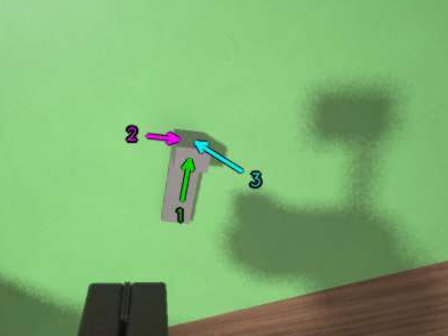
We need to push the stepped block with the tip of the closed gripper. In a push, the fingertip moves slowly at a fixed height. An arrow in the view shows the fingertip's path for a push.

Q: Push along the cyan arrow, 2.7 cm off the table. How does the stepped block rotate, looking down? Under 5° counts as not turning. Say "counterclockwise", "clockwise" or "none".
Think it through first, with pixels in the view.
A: The push goes from (241, 171) to (196, 142).
In the view, it goes mostly left.
The center of mass is at (185, 169). Projected to the push's height, it's at (186, 175).
The push's line passes above the center of mass.
Pushing left, above the center of mass, turns it counterclockwise.
Answer: counterclockwise
